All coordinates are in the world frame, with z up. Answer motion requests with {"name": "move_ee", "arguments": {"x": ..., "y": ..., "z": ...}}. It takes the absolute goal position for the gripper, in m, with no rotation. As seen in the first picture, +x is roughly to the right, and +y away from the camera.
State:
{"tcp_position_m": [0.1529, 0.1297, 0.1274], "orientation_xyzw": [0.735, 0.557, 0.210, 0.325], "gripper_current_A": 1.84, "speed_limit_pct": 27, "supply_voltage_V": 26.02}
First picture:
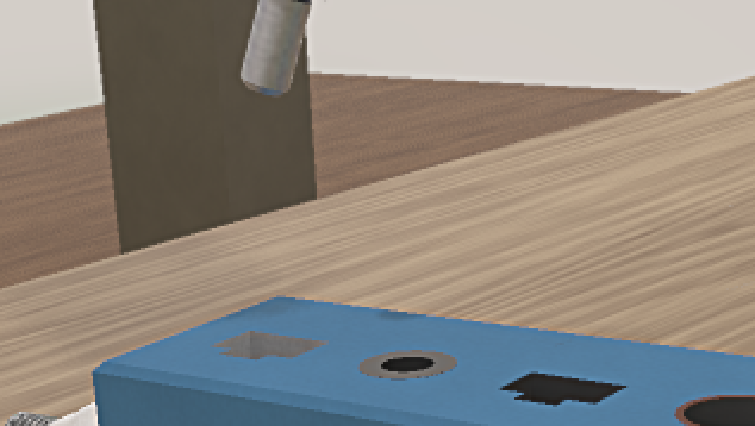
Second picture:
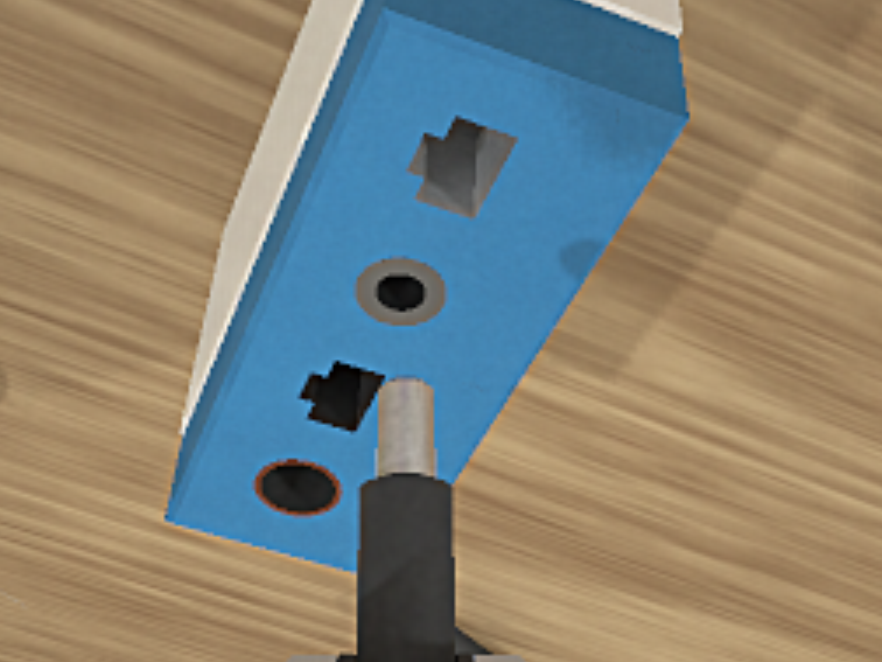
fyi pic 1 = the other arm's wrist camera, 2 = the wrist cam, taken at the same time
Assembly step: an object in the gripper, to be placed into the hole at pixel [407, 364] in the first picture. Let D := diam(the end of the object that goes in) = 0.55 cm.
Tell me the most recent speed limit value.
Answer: 27%

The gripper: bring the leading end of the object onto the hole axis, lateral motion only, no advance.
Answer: {"name": "move_ee", "arguments": {"x": 0.1670, "y": 0.1231, "z": 0.1274}}

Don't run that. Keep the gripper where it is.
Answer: {"name": "move_ee", "arguments": {"x": 0.1529, "y": 0.1297, "z": 0.1274}}
